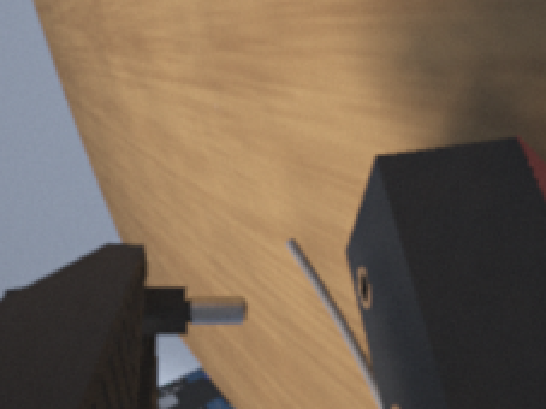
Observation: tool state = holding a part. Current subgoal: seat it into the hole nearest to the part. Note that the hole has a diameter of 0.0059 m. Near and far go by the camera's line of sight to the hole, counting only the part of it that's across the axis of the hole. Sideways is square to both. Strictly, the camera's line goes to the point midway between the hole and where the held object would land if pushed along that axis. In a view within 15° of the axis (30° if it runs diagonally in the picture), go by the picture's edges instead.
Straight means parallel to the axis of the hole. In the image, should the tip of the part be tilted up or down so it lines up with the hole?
up

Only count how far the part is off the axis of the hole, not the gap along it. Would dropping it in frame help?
No

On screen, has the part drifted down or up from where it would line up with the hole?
Down
